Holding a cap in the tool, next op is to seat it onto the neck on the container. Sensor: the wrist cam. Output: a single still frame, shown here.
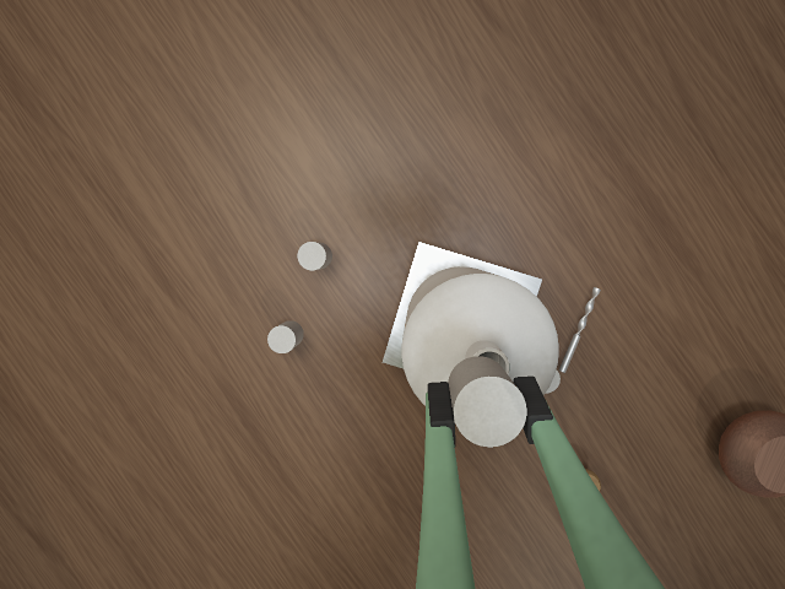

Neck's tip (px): (489, 367)
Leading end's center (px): (478, 385)
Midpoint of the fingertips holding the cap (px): (481, 391)
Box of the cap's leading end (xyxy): [447, 356, 508, 415]
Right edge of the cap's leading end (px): (508, 386)
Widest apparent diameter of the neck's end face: 40 px
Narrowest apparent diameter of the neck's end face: 39 px
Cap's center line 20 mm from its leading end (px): (488, 407)
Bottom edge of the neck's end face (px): (489, 387)
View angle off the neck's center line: 16 deg
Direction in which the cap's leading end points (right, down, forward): [0.05, -0.09, 0.99]
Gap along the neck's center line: 0.0301 m
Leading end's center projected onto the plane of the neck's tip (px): (467, 362)
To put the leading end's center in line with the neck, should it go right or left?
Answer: Right
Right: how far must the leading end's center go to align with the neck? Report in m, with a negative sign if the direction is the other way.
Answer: 0.0076
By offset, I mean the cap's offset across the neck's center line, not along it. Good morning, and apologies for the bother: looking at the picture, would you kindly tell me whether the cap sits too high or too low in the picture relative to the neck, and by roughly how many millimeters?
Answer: Too high, by 1.7 mm
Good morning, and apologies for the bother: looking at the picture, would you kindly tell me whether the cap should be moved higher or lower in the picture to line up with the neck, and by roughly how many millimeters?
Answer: Lower, by 1.7 mm
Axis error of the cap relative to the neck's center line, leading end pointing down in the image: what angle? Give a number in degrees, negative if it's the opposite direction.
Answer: 0
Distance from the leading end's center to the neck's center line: 0.0078 m
